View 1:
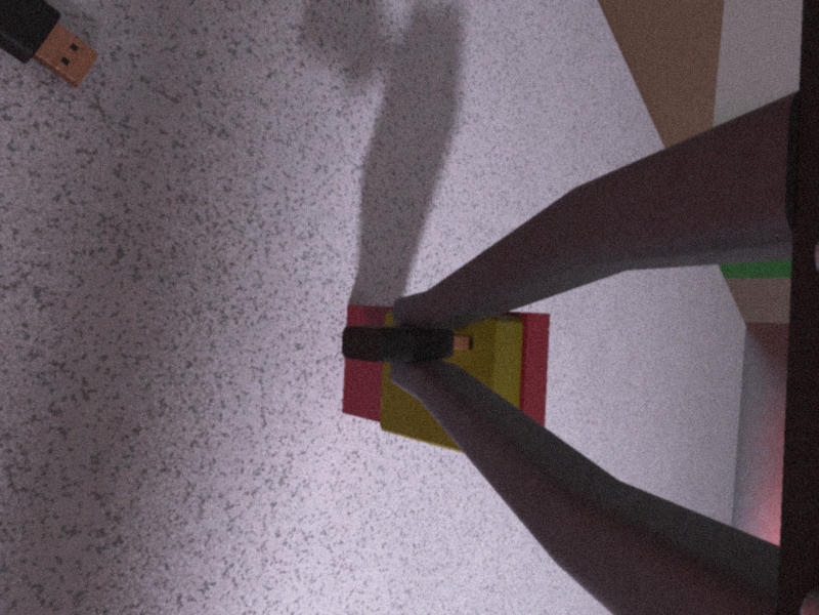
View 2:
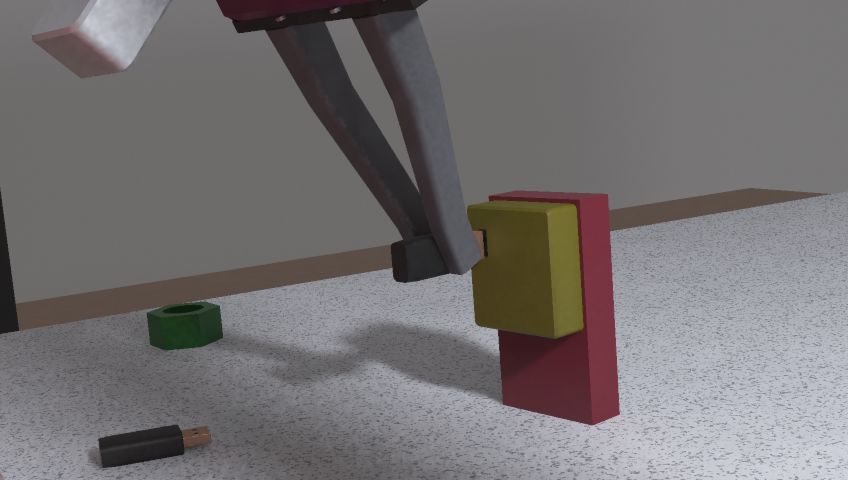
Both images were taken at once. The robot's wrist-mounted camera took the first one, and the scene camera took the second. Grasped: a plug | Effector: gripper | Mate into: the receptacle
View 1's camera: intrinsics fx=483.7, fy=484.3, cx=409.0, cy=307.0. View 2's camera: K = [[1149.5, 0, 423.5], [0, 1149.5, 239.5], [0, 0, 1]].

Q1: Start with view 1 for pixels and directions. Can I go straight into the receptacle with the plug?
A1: Yes. It's lined up and straight, so guide it straight in.
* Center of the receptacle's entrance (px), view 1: [458, 341]
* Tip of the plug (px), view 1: [454, 341]
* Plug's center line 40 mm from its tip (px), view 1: [375, 343]
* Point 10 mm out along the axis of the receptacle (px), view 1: [441, 341]
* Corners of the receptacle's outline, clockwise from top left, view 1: [444, 333], [473, 335], [472, 349], [443, 346]
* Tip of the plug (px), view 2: [480, 244]
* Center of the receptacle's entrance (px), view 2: [483, 243]
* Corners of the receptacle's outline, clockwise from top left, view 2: [477, 228], [486, 229], [488, 258], [480, 257]
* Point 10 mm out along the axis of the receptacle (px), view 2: [466, 247]
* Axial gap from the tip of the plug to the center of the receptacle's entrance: 2 mm
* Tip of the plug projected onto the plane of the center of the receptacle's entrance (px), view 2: [483, 244]
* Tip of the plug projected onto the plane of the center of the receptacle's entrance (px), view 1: [457, 341]
